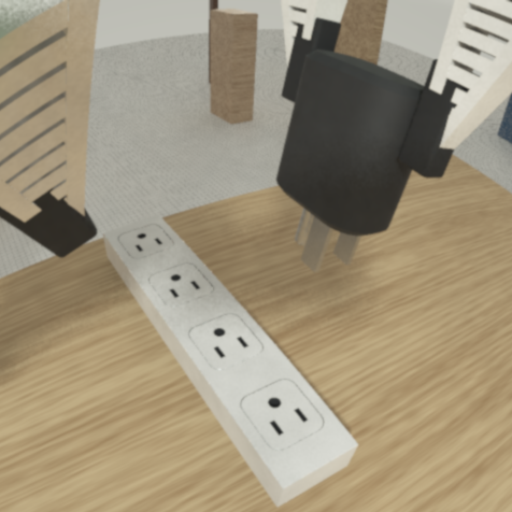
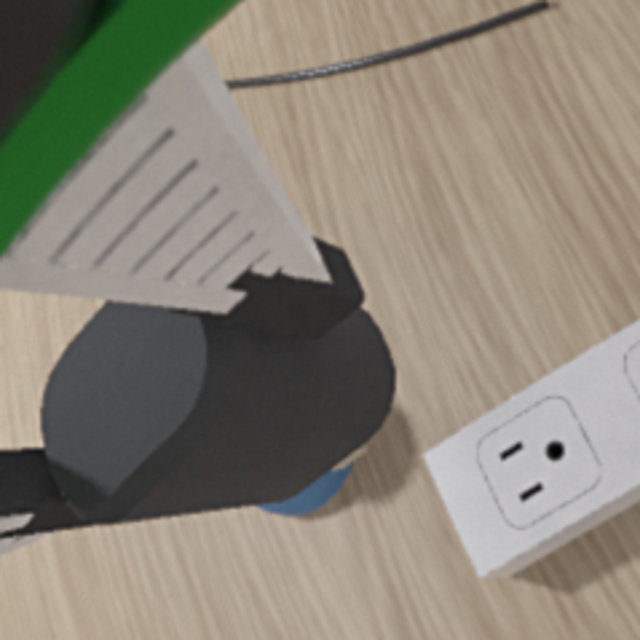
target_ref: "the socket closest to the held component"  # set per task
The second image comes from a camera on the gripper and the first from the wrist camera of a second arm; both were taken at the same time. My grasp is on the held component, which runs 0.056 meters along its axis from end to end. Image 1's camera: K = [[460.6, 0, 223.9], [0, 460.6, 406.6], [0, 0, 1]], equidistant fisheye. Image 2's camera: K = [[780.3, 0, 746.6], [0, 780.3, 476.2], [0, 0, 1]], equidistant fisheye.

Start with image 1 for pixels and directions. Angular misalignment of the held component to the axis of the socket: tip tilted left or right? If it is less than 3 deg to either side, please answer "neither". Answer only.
Left
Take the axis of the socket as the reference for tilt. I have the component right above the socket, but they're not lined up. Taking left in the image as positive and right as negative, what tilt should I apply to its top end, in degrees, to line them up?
6.7°
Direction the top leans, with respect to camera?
Away from the camera.
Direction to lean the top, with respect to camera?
Toward the camera.
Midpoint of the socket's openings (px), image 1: (282, 412)
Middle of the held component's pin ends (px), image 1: (314, 252)
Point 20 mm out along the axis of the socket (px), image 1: (288, 384)
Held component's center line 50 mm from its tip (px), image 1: (366, 90)
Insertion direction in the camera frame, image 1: [-0.01, 0.56, 0.83]
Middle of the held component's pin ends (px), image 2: (360, 406)
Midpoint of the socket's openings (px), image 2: (536, 462)
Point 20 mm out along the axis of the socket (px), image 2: (506, 452)
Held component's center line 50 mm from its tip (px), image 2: (149, 392)
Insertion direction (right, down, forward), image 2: [0.11, 0.09, 0.99]
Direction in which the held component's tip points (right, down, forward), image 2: [0.04, -0.04, 1.00]
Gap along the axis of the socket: 83.8 mm
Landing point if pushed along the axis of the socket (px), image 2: (537, 462)
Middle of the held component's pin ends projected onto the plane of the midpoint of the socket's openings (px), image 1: (282, 412)
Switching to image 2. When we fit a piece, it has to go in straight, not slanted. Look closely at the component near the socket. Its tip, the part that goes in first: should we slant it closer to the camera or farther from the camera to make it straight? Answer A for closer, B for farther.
A
